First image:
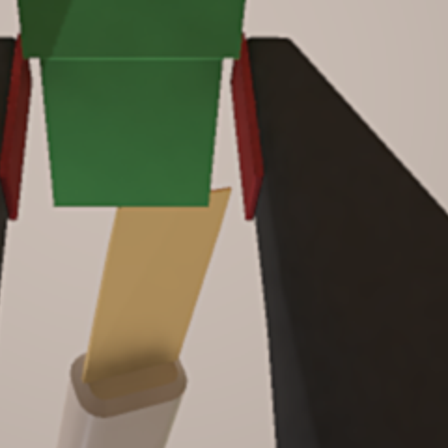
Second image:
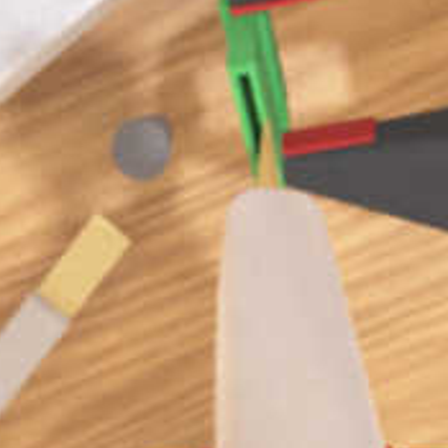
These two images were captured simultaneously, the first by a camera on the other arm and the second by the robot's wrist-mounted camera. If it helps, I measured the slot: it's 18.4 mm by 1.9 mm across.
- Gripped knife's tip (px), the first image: (176, 197)
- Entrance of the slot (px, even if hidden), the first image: (131, 194)
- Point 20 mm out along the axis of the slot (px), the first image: (131, 282)
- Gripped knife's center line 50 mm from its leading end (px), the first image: (123, 395)
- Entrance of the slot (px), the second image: (256, 131)
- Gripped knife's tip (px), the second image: (259, 174)
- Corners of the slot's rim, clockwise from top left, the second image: (236, 75), (248, 72), (275, 184), (263, 186)
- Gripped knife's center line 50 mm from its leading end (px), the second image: (272, 285)
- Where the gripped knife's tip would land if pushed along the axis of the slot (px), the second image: (259, 169)
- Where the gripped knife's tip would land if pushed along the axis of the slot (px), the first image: (176, 189)
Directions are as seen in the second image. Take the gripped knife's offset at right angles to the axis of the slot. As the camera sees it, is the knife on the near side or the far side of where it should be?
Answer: the far side
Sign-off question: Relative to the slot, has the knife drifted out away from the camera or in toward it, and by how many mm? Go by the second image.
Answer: Out away from the camera, 6 mm
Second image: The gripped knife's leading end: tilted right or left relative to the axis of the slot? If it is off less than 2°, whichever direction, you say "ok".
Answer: ok
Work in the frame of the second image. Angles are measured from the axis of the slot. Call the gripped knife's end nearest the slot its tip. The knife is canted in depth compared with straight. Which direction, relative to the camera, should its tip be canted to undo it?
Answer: Toward the camera
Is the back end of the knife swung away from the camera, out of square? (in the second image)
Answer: No
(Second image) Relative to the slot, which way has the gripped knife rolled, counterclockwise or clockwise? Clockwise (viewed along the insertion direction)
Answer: Clockwise
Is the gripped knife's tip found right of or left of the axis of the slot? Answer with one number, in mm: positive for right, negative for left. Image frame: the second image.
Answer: 0
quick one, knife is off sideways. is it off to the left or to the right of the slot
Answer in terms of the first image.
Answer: to the right
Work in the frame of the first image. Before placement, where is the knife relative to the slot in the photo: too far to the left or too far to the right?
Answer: It's too far to the right.
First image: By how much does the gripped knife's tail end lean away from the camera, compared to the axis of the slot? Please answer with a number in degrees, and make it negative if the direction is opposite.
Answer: -4
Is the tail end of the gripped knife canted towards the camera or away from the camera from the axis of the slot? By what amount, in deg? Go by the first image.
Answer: Towards, 4°
